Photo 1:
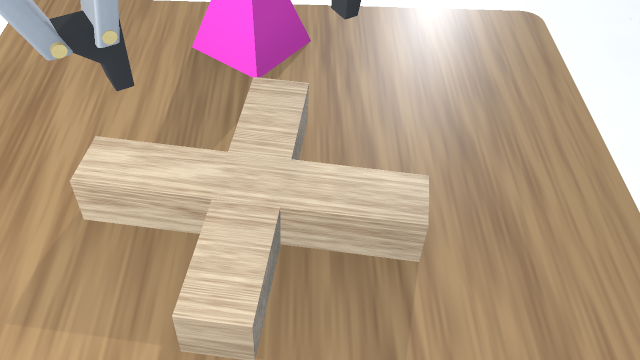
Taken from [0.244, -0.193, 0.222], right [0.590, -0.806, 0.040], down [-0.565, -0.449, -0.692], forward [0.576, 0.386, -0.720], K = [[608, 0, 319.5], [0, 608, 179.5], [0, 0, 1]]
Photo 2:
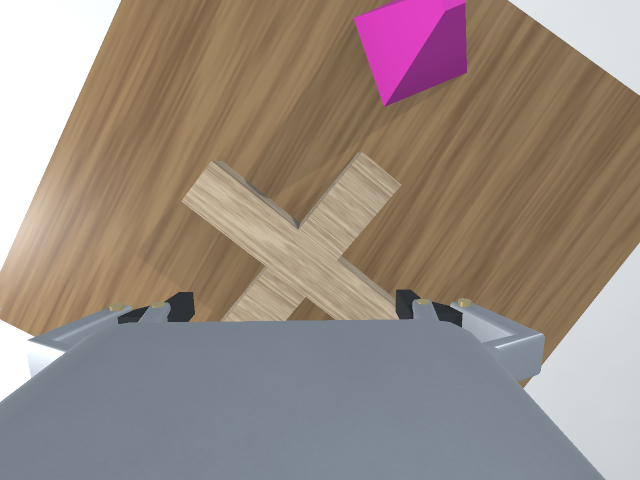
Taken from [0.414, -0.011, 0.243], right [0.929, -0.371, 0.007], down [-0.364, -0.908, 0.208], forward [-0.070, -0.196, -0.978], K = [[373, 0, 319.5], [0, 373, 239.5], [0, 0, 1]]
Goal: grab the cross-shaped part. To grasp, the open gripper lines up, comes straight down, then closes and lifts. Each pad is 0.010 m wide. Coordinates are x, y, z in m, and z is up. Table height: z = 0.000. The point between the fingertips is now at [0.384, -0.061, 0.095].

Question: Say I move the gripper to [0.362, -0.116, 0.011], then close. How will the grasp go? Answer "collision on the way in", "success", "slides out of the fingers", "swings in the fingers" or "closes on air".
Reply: collision on the way in

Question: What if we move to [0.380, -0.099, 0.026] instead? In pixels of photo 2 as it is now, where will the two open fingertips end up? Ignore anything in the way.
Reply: [251, 317] and [387, 315]

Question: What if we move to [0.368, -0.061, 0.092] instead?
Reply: [162, 314] and [359, 311]

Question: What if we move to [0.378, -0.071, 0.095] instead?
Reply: [191, 328] and [390, 326]

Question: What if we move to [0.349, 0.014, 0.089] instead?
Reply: [40, 165] and [251, 163]

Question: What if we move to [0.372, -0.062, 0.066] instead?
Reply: [192, 291] and [362, 289]

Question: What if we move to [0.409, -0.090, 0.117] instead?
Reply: [270, 369] and [497, 366]

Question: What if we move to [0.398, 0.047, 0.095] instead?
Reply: [99, 27] and [334, 25]
